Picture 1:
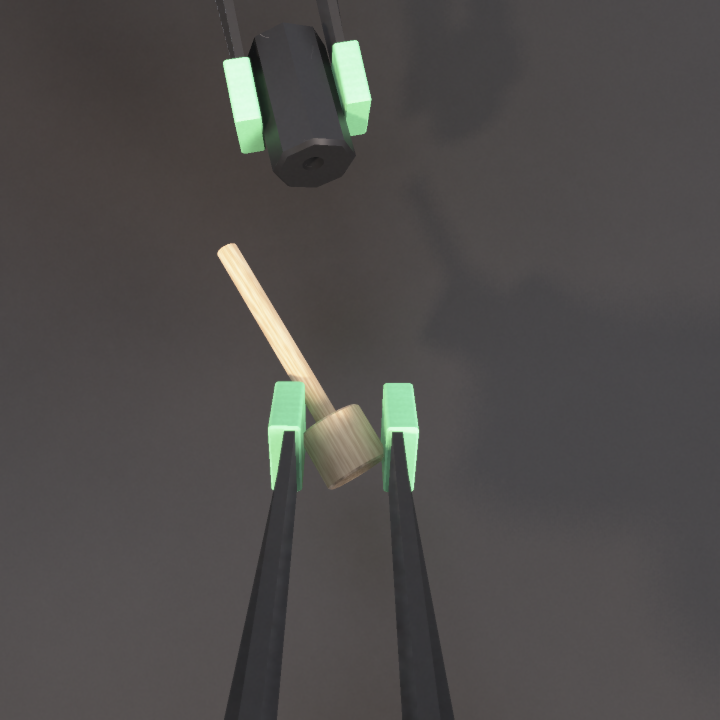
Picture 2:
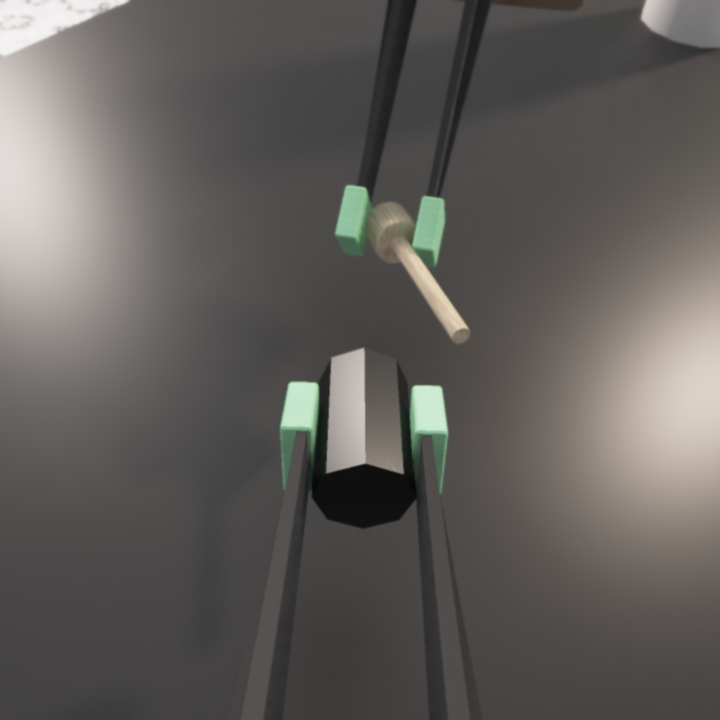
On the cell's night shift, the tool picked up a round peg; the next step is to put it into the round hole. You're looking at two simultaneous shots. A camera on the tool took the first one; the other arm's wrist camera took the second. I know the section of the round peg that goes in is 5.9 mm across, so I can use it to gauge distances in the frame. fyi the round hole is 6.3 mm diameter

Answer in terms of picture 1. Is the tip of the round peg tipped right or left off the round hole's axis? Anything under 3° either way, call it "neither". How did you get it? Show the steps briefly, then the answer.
Tip at (227, 250)
50 mm back along its center line: (317, 403)
If it were straight, that would be at (263, 423)
The difference has a component of 57.3 px right
At about 3.92 px/mm, that's 57.3 / 3.92 = 14.6 mm
Its tail end leans asin(14.6 / 50) = 17° that way, so its tip points left
=> Left
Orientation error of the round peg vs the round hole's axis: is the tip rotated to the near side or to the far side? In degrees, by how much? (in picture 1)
Near side, 1°
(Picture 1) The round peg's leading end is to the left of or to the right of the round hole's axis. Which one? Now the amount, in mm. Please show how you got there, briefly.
Tip at (227, 250), round hole at (313, 163)
Gap along the axis ≈ 19.9 mm
Pushed straight in, it lands at (213, 187)
Its miss has a component of 102.2 px left
Scale that way ≈ 3.53 px/mm
Offset = 102.2 / 3.53 = 29.0 mm
=> Left, 29.0 mm
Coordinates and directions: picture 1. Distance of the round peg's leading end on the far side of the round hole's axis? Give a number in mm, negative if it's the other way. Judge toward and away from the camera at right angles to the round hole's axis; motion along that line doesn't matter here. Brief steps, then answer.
Picture 1: tip at (227, 250), round hole at (313, 163)
Picture 2: tip at (461, 336), round hole at (365, 373)
Let g be the gap along the axis, d the offset away from picture 1's camera, and s the offset to the right in picture 1
s ≈ -28.9 mm
In picture 1 it looks 16.3 mm out along the axis: 0.84 g + 0.54 d + 0.05 s = 16.3
In picture 2 it looks 11.0 mm out along the axis: 0.67 g - 0.74 d + 0.04 s = 11.0
Solving: g = 20.0 mm, d = 1.7 mm
=> 1.7
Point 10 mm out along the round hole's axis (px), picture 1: (321, 194)
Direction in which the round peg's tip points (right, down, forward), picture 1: [-0.51, -0.83, 0.22]
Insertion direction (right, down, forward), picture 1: [-0.24, -0.93, 0.28]
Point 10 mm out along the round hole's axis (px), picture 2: (365, 350)
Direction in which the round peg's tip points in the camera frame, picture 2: [0.29, 0.63, -0.72]
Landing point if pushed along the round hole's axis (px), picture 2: (469, 381)
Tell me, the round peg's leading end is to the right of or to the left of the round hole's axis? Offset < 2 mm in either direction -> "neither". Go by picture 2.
Right
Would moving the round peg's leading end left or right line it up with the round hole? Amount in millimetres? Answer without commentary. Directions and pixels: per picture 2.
Left, 28.2 mm
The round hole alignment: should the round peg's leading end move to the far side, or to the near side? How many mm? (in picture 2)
Near side, 6.5 mm
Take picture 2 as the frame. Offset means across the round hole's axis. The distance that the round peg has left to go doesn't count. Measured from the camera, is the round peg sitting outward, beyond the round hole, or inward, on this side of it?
Outward
